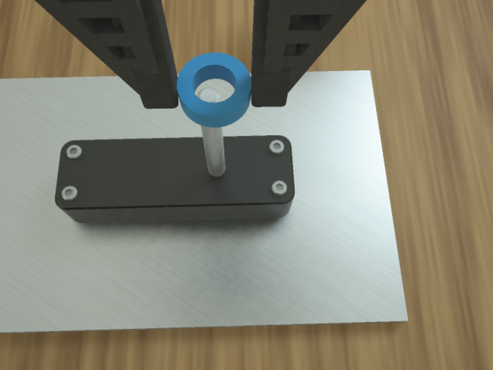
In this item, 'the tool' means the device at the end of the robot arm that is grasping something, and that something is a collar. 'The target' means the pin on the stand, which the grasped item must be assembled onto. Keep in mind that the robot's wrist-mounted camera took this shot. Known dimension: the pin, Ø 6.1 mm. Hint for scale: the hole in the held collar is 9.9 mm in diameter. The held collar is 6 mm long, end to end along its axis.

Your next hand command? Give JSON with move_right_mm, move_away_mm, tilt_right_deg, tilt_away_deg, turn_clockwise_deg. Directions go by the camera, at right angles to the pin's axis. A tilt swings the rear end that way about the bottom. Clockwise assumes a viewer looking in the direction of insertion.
{"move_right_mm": -1.7, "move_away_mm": 5.9, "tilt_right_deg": 0, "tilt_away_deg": 0, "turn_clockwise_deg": 0}
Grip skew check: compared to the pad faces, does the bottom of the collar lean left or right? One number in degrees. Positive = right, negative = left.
0
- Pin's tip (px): [208, 95]
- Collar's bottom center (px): [215, 96]
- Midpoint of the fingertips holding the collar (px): [215, 94]
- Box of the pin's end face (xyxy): [200, 88, 216, 102]
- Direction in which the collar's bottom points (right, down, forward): [0.00, 0.37, 0.93]
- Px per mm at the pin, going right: 3.9
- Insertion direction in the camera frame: [0.00, 0.36, 0.93]
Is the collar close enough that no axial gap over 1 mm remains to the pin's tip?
No
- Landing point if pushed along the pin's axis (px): [216, 115]
